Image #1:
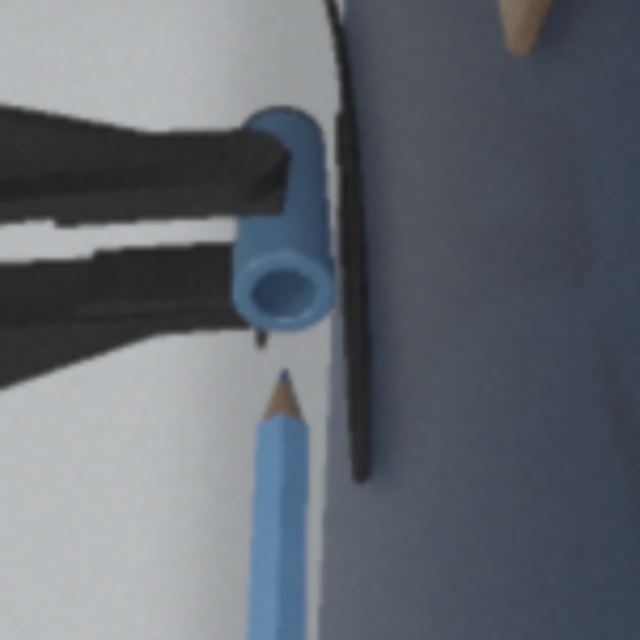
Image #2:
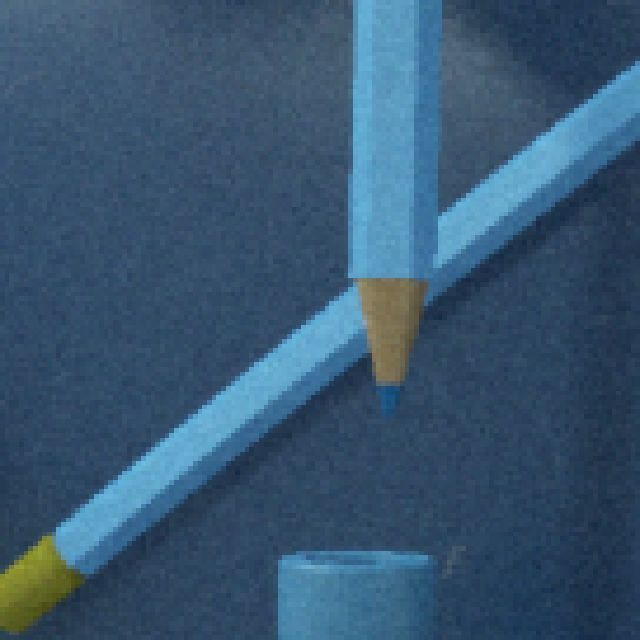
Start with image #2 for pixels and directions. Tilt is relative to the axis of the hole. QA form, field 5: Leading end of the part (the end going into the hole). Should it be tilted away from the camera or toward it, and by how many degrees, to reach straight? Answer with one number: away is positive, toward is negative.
-2°
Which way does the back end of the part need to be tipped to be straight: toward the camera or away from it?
The back end needs to be tipped away from the camera.
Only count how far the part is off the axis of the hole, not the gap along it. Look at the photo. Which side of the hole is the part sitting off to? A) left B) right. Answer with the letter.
B
